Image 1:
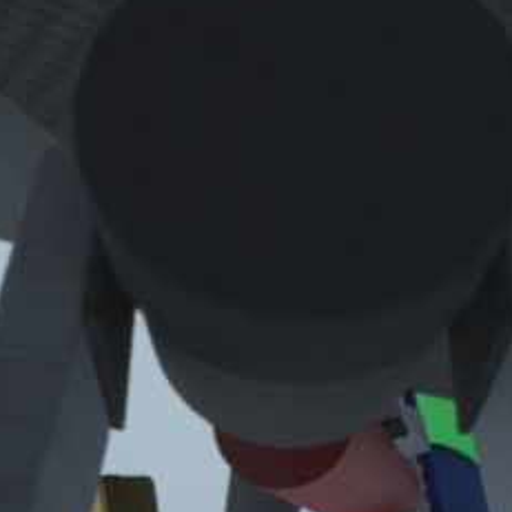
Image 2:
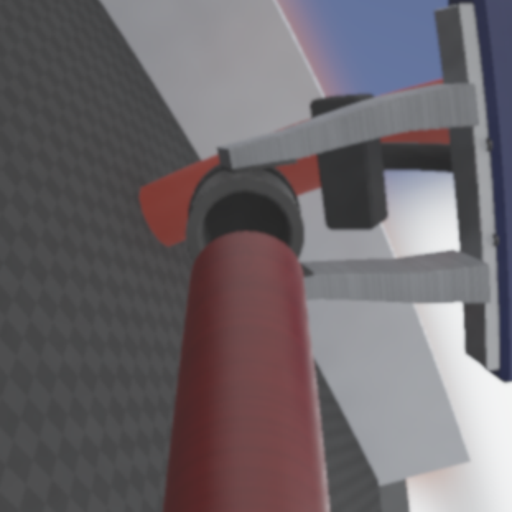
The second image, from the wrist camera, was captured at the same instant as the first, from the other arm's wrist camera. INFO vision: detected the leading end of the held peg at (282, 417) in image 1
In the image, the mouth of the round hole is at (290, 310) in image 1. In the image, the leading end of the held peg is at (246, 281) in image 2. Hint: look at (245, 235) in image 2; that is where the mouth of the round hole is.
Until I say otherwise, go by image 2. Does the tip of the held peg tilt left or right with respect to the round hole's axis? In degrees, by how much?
right, 0.4 degrees
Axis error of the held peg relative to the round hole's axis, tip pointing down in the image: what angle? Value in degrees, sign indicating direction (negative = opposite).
-14.7
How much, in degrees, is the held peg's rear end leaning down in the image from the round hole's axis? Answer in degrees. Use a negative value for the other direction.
14.7
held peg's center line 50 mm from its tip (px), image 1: (333, 459)
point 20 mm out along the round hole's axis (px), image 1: (286, 358)
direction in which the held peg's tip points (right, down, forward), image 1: [-0.24, -0.42, -0.88]
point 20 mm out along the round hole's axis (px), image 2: (245, 248)
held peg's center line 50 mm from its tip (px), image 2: (246, 419)
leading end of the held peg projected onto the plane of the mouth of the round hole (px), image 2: (245, 235)
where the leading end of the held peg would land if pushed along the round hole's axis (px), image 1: (291, 310)
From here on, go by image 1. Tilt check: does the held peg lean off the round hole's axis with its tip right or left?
left
